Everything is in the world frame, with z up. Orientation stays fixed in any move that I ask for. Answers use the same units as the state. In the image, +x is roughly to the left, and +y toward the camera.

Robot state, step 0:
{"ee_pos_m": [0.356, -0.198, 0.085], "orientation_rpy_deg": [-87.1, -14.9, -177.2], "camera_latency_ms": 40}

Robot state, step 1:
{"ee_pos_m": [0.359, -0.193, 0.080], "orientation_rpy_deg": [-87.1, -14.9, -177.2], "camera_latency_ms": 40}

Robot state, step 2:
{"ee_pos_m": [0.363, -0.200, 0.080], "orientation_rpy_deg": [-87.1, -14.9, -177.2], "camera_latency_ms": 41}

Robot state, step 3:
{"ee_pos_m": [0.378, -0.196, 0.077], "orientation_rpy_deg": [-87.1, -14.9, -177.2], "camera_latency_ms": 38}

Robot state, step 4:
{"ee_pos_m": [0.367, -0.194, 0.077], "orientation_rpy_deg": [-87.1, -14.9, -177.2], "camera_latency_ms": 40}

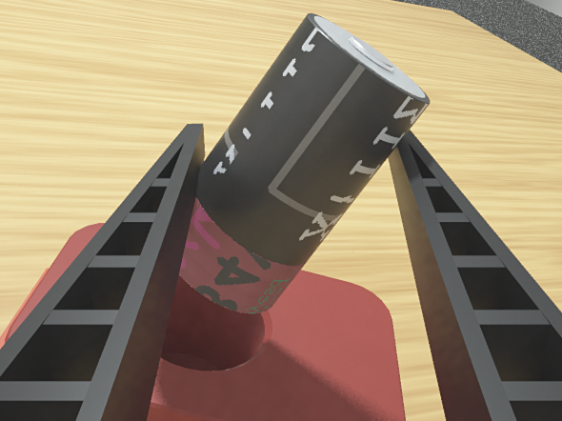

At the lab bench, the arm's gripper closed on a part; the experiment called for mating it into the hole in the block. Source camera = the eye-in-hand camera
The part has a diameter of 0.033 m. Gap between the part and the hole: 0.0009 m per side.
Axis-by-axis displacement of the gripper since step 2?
[0.004, 0.006, -0.003]

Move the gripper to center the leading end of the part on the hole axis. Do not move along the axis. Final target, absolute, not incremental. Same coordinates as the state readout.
[0.368, -0.200, 0.077]
